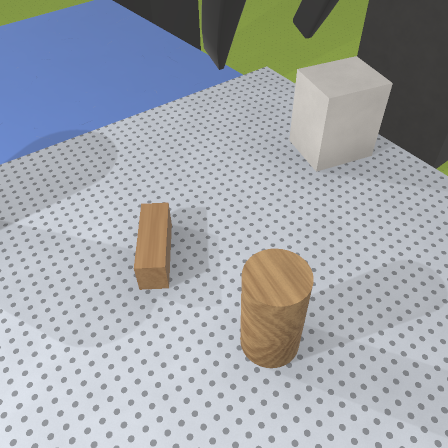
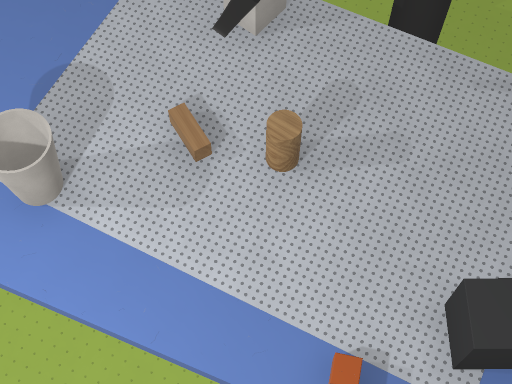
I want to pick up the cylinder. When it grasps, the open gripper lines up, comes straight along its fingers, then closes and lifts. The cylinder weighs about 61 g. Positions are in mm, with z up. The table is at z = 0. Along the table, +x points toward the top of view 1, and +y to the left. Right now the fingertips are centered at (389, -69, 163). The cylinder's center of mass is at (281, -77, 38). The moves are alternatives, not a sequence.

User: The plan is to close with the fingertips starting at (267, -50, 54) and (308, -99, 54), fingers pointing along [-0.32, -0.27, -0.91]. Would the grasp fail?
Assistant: No.

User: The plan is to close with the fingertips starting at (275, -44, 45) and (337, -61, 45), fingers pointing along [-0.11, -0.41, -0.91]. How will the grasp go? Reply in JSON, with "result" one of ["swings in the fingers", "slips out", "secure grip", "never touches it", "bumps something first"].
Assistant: {"result": "never touches it"}

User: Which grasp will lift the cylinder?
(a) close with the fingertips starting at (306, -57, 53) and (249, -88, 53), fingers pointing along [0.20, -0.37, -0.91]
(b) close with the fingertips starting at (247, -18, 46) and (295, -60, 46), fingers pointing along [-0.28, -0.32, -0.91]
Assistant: (a)

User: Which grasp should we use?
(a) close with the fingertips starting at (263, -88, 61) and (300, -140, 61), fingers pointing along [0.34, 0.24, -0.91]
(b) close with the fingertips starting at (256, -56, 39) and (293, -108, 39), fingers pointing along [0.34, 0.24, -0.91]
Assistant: (b)

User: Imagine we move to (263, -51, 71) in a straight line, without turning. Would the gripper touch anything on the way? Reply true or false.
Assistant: true

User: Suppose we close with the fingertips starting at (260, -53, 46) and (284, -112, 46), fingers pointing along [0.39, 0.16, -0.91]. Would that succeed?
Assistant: Yes.

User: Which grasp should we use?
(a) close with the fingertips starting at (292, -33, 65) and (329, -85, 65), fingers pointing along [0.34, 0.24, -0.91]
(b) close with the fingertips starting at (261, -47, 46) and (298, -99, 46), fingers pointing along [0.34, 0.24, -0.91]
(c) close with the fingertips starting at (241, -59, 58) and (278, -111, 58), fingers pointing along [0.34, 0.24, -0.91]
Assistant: (b)

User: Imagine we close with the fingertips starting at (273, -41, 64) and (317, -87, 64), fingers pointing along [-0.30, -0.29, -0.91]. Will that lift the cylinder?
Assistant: No.

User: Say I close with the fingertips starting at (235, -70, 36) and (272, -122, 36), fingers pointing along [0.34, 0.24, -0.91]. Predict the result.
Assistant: The fingers miss it, and close on air.
